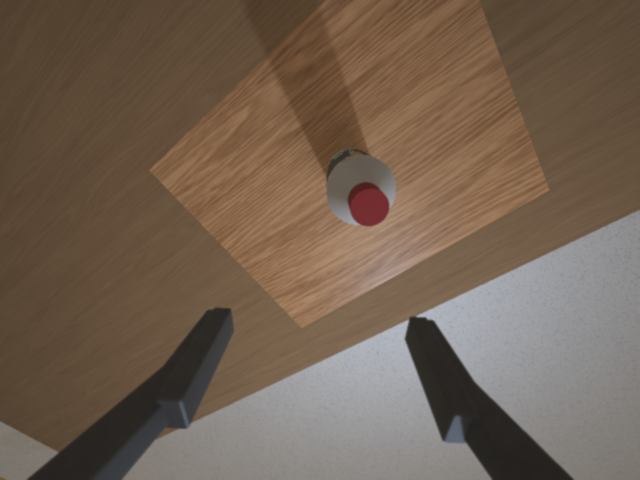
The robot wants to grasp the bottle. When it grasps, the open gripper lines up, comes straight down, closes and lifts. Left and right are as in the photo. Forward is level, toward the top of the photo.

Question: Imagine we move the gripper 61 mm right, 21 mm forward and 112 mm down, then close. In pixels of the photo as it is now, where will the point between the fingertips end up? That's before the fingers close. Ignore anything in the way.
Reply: [400, 204]

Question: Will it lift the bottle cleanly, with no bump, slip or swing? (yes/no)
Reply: no

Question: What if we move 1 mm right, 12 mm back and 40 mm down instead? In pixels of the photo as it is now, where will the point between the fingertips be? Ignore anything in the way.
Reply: [323, 291]

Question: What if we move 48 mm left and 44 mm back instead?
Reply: [223, 390]

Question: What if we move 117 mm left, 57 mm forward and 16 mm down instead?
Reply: [28, 178]
